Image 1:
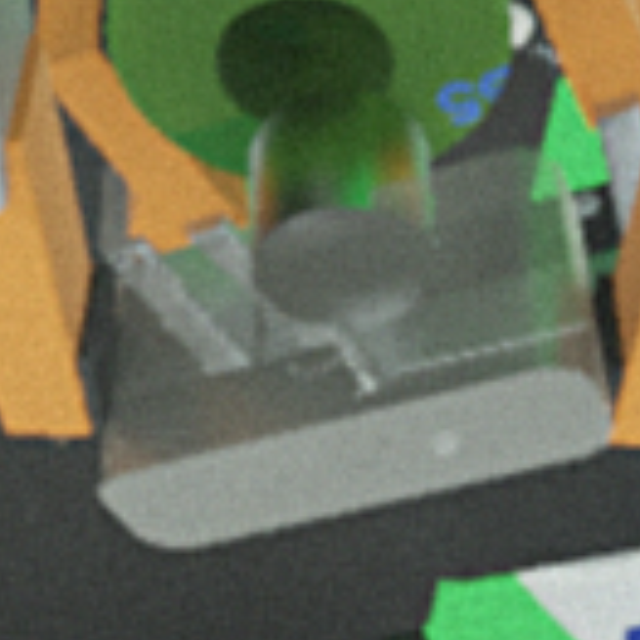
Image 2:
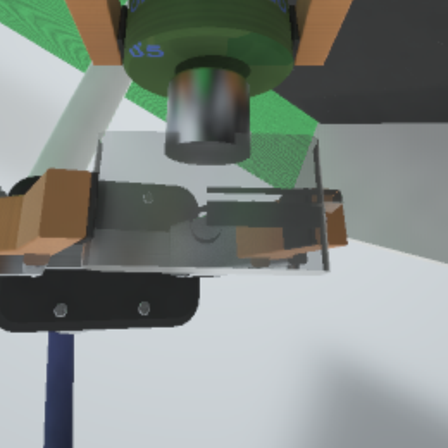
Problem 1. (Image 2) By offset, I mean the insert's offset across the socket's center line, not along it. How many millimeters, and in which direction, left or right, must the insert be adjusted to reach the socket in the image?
1 mm, right
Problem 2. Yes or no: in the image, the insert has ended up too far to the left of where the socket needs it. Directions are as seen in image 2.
Yes
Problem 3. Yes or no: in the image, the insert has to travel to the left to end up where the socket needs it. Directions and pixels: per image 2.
No
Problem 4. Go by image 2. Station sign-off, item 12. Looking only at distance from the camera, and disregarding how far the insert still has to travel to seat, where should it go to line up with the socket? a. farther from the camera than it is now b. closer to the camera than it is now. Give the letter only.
a
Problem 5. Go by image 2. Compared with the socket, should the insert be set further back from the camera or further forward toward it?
Further back
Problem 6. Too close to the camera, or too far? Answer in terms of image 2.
Too close.
